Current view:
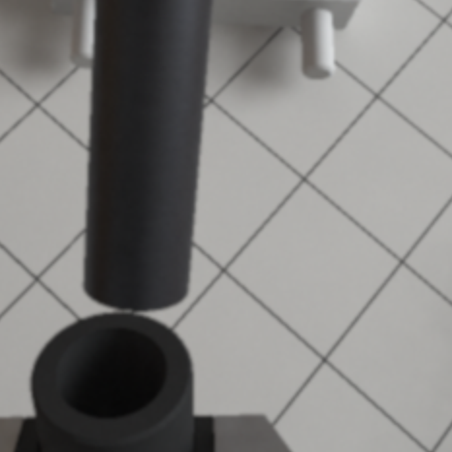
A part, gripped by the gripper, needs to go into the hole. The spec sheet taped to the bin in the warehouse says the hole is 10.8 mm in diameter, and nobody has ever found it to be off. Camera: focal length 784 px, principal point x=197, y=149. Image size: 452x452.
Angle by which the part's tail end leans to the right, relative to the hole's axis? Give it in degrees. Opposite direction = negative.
+7
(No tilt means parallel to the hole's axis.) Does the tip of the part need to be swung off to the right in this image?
Yes.
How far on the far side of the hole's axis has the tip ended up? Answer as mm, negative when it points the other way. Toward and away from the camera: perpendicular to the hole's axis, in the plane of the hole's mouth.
+2.5
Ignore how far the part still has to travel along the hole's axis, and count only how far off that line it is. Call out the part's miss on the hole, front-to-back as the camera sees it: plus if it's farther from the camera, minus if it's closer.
+2.5 mm
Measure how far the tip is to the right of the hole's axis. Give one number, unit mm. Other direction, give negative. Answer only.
+2.9
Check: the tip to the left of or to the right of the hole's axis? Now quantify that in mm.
right, 2.9 mm
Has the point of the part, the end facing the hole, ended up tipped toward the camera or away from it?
Toward the camera
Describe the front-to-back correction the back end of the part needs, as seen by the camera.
Leaning toward the camera
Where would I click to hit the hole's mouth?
x=112, y=370
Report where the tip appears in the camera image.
x=136, y=286
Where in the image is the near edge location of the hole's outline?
x=114, y=418
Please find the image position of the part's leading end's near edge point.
x=141, y=312
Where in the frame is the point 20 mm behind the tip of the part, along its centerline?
x=149, y=74
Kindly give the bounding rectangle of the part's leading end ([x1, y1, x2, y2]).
[82, 263, 188, 312]
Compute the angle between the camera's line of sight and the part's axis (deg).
63°
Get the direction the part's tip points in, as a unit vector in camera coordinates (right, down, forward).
[-0.08, 0.95, 0.29]
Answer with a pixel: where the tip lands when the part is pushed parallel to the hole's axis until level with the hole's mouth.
x=140, y=346
